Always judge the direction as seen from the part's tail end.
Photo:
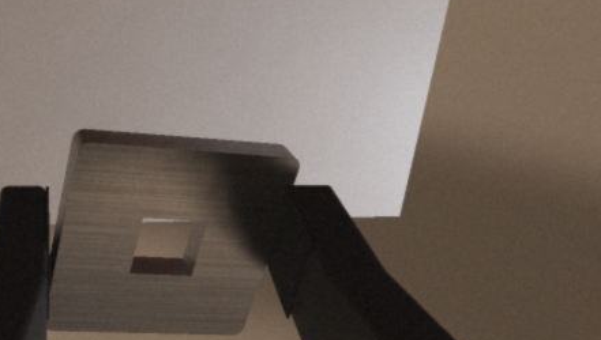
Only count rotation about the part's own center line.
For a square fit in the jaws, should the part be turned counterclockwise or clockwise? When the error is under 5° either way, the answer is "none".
counterclockwise
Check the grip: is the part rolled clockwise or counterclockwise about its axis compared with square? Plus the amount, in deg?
9° clockwise
